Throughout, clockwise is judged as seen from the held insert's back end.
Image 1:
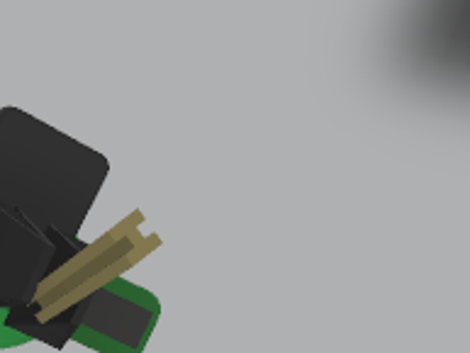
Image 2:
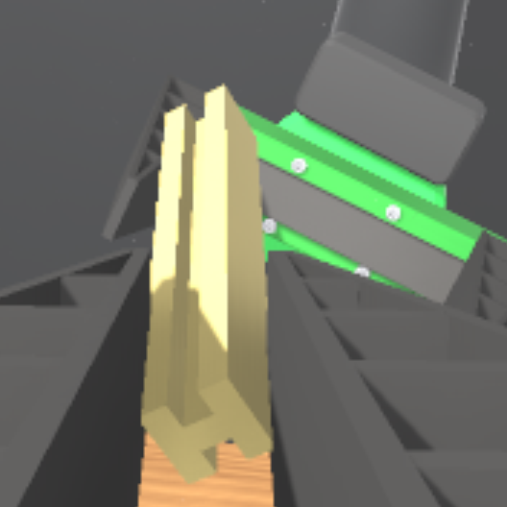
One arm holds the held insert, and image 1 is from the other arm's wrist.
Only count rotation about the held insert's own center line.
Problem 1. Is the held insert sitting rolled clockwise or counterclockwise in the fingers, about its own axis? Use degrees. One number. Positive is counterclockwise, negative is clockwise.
30
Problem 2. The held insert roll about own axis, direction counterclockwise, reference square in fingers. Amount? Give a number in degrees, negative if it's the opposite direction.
30
